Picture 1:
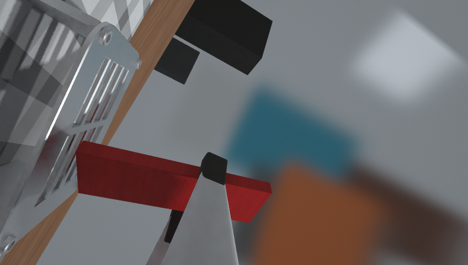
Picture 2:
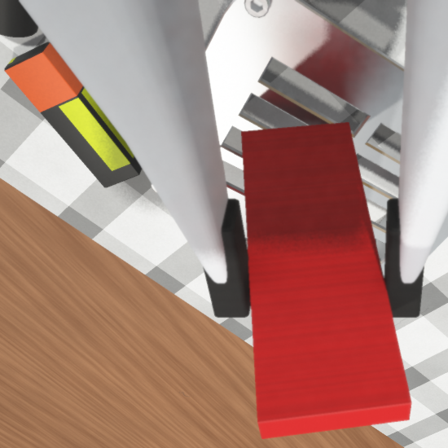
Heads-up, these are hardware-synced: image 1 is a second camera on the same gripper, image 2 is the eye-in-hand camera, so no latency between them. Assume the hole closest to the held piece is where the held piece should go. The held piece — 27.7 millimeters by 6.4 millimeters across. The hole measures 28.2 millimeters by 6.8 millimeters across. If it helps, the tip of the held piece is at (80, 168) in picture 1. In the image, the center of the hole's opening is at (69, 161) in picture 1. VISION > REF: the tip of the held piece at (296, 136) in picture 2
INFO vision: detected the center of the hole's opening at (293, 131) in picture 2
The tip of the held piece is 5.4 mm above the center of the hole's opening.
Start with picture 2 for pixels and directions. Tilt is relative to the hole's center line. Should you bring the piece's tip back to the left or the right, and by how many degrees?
The right, 9°

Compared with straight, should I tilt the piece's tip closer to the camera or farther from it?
Farther from the camera.

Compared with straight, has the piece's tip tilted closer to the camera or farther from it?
Closer to the camera.

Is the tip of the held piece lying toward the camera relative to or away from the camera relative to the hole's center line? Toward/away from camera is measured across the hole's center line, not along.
toward

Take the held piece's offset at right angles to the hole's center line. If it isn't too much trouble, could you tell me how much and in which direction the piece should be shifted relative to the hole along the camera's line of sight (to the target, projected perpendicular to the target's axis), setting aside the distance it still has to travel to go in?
2 mm away from the camera

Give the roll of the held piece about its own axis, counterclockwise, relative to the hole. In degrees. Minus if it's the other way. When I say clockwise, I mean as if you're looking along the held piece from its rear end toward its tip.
33

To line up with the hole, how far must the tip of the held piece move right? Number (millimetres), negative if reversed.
-1

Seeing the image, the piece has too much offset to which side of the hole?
The right
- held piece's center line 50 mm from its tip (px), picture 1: (194, 190)
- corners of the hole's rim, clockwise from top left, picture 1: (80, 133), (86, 131), (59, 188), (51, 194)
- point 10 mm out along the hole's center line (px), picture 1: (93, 170)
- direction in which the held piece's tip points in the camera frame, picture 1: [-0.94, -0.26, -0.24]
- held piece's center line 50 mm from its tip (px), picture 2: (316, 280)
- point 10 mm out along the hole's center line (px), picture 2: (290, 152)
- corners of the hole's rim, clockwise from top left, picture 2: (252, 94), (344, 147), (331, 165), (240, 115)
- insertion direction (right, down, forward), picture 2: [0.00, -0.73, 0.69]
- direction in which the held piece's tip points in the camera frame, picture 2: [-0.15, -0.78, 0.61]
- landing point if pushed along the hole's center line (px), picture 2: (297, 125)
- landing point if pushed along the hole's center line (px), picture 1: (67, 163)
